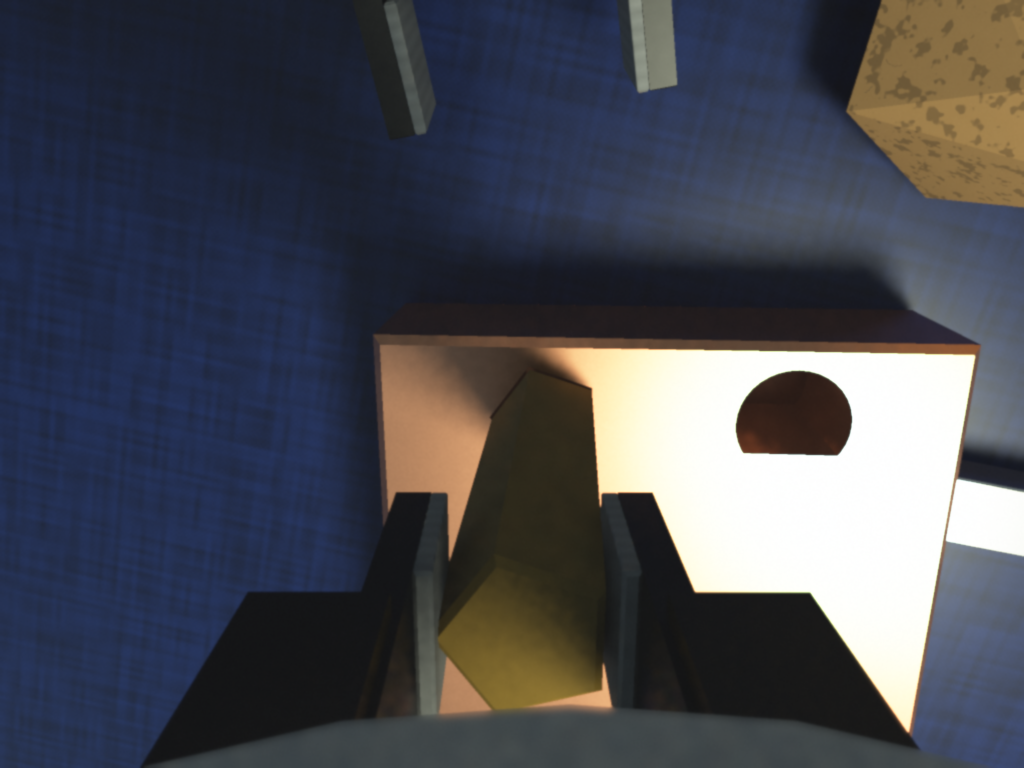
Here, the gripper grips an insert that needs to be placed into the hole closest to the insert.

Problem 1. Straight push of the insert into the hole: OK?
Yes. It's lined up and straight, so guide it straight in.
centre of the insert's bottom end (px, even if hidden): [546, 419]
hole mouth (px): [545, 418]
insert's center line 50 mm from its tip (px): [536, 517]
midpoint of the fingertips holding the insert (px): [524, 560]
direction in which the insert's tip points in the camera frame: [0.08, -0.29, 0.95]

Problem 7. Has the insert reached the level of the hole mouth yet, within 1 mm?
yes
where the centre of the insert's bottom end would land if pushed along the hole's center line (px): [546, 418]
